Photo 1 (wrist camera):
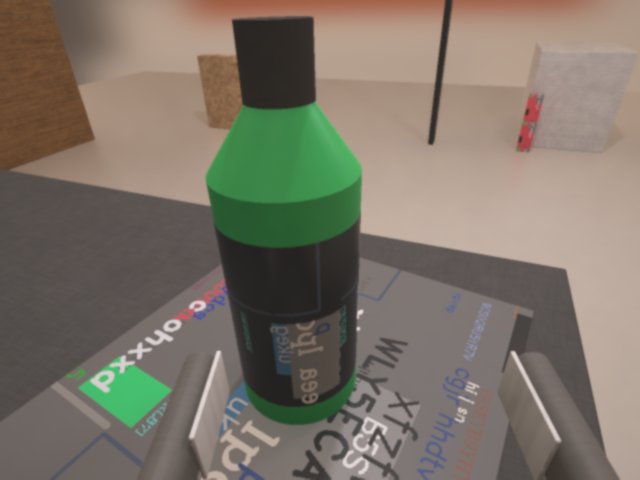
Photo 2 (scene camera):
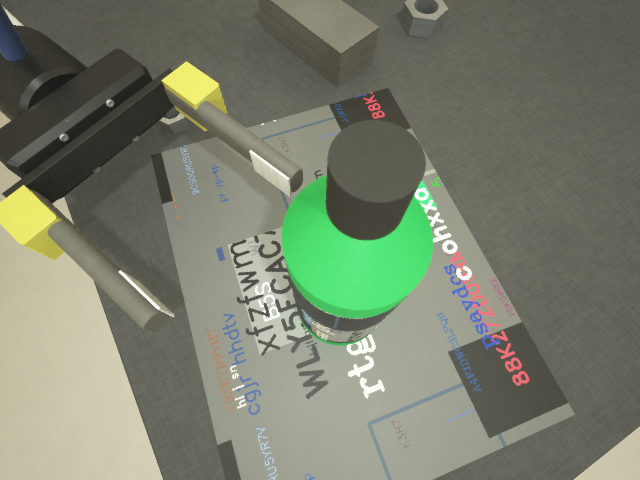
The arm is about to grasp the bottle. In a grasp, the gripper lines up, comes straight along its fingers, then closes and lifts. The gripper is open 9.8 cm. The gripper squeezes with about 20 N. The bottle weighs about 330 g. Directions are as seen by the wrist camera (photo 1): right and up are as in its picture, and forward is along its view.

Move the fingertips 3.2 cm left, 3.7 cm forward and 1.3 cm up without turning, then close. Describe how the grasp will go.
It slips out as the fingers close.

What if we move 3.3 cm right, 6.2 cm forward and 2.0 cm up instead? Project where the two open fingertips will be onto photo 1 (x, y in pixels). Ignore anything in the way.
[318, 292] and [510, 291]

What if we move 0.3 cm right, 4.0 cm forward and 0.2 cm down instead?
[252, 345] and [467, 345]

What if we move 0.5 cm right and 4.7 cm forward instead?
[258, 338] and [466, 338]

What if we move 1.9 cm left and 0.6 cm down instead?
[172, 387] and [448, 388]
